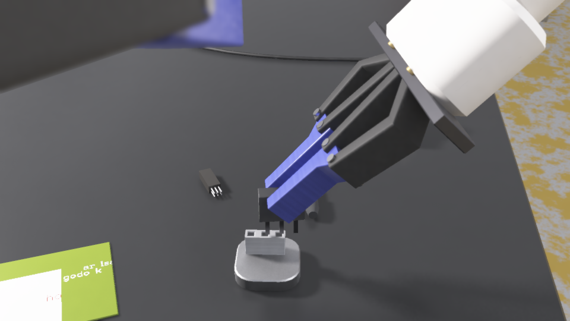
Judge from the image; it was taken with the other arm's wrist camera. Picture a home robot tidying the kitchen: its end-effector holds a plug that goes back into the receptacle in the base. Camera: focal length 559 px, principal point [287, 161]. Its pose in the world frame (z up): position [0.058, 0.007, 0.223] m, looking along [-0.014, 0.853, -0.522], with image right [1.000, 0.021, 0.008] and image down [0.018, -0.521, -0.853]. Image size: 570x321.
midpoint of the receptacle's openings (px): [265, 233]
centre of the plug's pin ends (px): [281, 232]
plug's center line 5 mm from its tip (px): [281, 225]
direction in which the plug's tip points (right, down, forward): [0.00, 0.85, 0.53]
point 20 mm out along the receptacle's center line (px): [264, 205]
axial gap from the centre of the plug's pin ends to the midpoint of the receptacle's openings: 2 mm
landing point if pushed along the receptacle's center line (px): [281, 235]
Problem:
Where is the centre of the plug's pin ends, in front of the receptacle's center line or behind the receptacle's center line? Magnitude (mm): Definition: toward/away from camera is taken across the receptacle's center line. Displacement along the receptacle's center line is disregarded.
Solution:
1 mm in front
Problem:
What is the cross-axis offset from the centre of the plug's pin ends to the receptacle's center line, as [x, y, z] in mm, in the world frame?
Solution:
[-9.4, 1.0, 0.0]
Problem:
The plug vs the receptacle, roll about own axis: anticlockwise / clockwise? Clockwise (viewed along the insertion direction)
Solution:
anticlockwise
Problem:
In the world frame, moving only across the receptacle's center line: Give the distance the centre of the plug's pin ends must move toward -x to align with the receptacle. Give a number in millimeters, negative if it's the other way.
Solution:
9
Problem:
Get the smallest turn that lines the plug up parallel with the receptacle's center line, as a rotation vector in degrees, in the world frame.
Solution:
[-1, 0, 0]
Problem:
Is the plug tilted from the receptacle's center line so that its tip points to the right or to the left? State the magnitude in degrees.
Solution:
0.4 deg right
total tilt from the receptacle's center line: 0.8 deg
